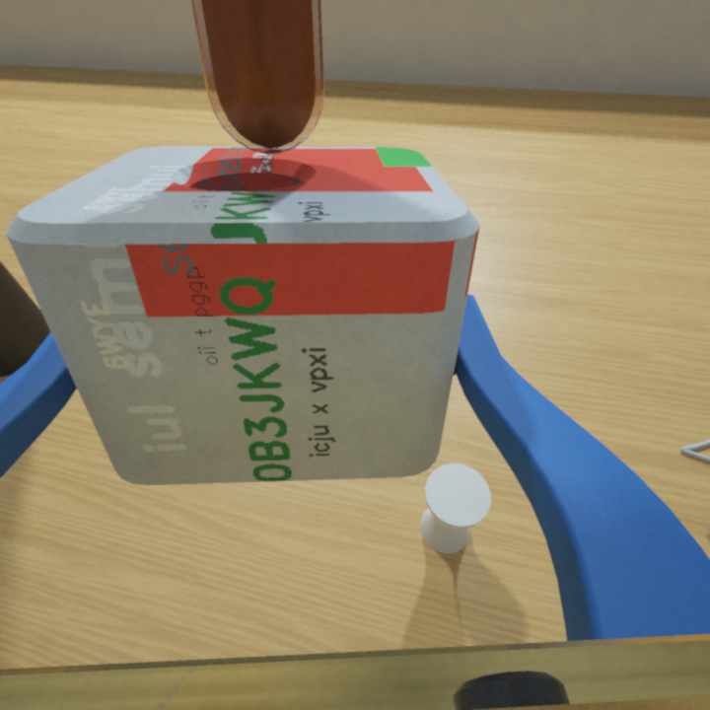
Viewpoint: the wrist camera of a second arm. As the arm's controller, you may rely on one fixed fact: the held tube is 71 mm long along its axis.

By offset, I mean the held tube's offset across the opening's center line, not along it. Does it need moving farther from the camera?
No.
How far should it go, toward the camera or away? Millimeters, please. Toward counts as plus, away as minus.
+3.0 mm
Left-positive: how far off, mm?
-4.3 mm
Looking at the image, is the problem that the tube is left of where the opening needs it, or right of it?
It's right of it.
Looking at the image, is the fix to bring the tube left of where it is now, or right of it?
The fix is to bring it left.
